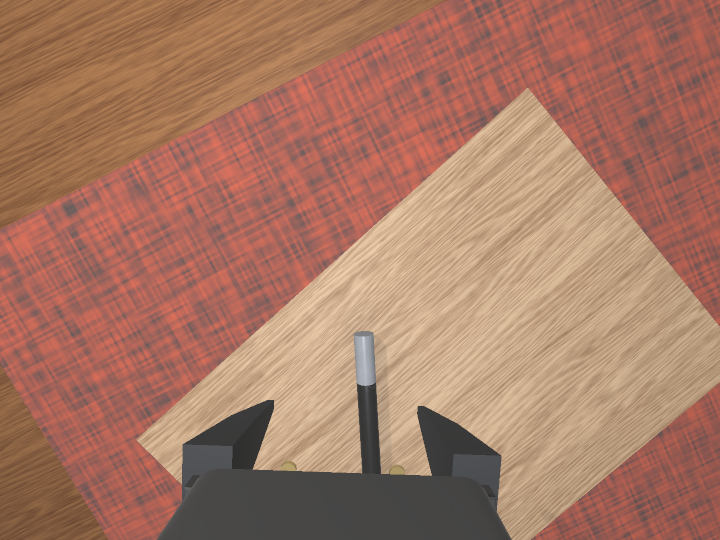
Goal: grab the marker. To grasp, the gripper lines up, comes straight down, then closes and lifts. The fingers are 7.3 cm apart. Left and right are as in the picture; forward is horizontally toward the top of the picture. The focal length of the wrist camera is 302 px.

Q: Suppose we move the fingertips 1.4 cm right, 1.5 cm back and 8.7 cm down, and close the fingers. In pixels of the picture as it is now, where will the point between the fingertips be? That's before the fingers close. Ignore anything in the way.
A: [366, 367]

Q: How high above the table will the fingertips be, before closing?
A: 1.4 cm

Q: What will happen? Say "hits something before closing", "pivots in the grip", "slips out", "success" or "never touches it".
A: slips out

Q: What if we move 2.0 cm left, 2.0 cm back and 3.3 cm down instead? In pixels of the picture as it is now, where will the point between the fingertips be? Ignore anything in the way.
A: [315, 410]

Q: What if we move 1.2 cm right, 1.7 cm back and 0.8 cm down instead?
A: [369, 430]

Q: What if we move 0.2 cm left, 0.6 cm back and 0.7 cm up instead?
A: [341, 426]

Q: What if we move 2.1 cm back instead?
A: [346, 447]
